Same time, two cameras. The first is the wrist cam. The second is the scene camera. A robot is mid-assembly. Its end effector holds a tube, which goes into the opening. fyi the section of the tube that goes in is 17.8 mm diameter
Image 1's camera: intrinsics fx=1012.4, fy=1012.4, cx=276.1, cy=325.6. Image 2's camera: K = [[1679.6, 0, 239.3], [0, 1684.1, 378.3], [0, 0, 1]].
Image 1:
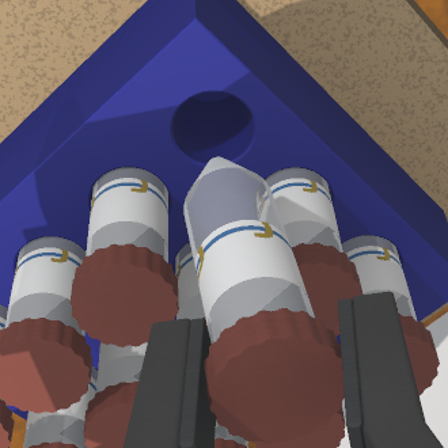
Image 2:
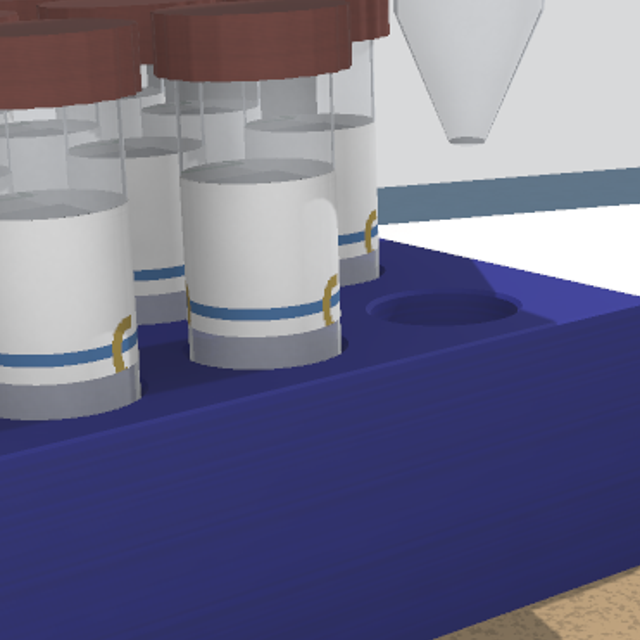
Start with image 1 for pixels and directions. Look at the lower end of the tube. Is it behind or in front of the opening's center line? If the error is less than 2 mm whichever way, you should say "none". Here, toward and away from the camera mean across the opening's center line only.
In front

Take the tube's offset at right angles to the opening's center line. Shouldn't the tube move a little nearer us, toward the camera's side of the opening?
No
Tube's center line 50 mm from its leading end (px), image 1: (258, 313)

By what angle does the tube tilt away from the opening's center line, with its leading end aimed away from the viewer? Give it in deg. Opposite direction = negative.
1
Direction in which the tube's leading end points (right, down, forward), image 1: [-0.18, -0.62, 0.76]
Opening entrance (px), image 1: (213, 129)

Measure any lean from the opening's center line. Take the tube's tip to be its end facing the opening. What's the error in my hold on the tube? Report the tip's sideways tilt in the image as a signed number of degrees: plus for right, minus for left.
-6°

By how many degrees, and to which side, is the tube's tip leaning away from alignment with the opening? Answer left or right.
6 degrees, left
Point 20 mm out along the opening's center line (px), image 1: (216, 177)
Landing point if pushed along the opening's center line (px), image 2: (468, 306)

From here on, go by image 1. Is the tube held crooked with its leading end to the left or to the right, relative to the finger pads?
Left
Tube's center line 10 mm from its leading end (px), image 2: (467, 59)
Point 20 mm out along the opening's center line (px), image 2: (441, 147)
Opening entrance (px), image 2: (443, 306)
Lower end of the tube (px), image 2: (467, 141)
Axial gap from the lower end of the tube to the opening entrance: 20.8 mm
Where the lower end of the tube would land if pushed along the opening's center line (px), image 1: (214, 117)
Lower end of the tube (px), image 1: (217, 166)

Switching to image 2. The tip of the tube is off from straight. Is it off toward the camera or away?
away
